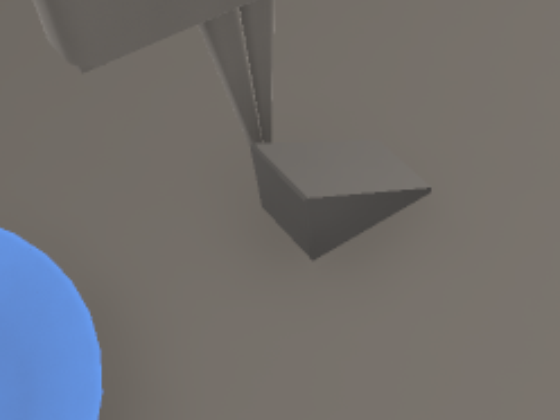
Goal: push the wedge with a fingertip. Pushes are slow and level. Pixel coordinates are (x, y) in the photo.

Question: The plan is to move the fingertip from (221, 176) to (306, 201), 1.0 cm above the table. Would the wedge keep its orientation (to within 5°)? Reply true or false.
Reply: false
